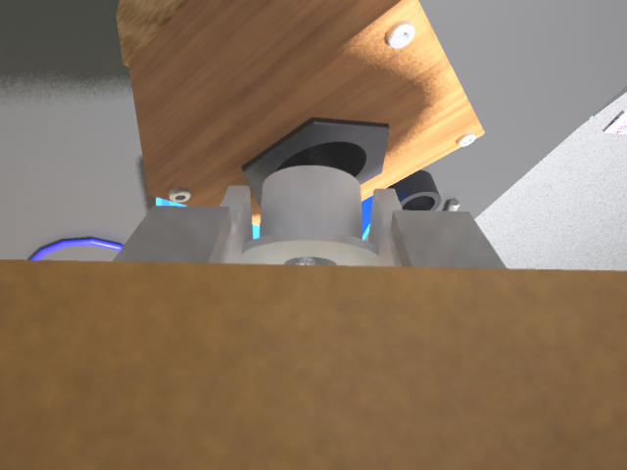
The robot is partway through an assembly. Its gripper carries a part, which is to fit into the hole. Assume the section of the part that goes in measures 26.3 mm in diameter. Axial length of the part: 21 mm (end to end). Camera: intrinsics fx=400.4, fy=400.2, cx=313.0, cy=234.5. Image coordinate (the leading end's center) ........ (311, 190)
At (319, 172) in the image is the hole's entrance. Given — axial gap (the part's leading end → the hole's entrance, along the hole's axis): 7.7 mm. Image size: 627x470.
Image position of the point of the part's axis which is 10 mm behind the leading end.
(311, 225)
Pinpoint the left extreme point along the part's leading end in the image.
(264, 194)
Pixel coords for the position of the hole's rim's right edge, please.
(366, 156)
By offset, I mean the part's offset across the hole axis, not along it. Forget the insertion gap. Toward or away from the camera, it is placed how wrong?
Too much toward the camera
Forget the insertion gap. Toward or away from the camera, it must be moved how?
Away from the camera
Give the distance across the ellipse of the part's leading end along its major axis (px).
98 px
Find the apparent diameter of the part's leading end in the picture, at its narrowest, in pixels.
46 px
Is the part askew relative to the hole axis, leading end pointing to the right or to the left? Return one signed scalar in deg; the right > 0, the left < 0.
17
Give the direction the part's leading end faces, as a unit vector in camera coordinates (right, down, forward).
[0.02, -0.93, 0.36]
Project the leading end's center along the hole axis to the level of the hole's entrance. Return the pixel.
(303, 167)
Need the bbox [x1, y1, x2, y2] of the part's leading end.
[262, 165, 360, 211]
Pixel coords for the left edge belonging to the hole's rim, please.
(273, 188)
